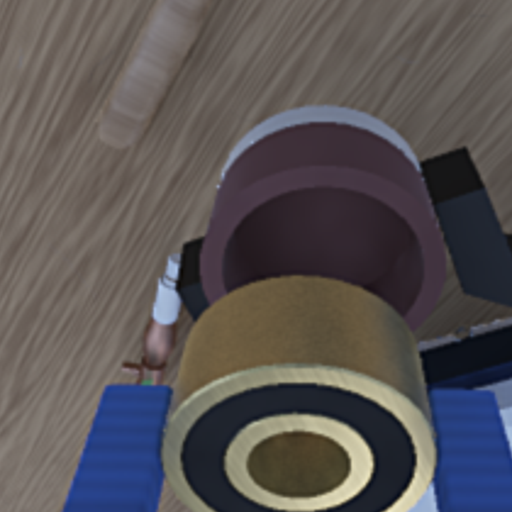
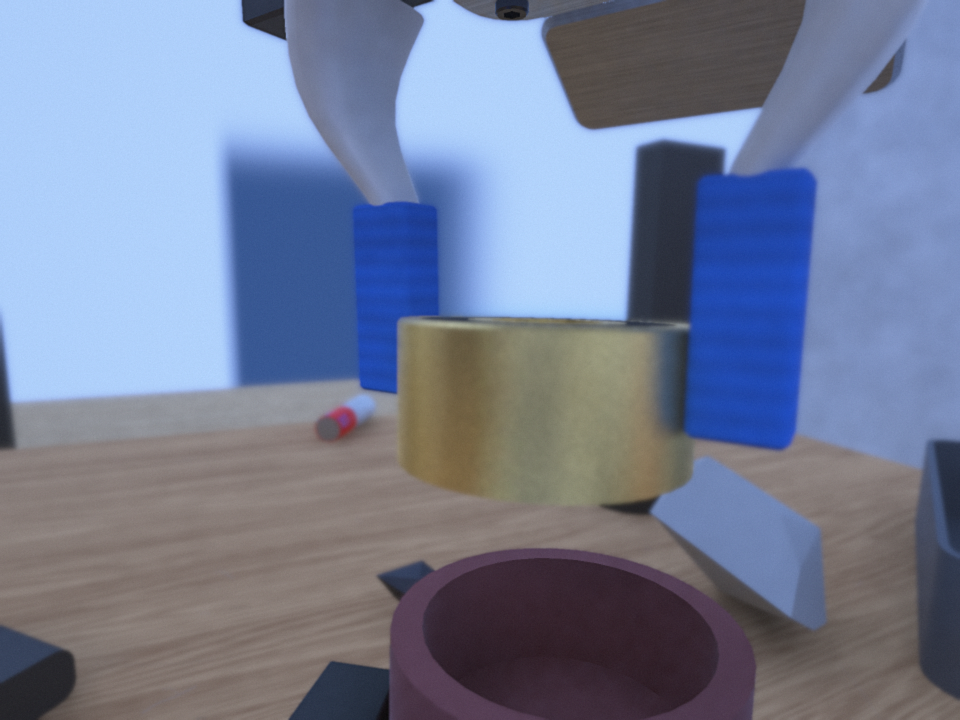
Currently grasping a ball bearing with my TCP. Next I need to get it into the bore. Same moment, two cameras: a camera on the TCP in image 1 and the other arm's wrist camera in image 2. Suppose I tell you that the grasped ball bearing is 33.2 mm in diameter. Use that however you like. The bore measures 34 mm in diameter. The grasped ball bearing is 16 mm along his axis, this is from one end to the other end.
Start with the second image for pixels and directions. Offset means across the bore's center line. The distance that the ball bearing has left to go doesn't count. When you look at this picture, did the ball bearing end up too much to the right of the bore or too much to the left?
left
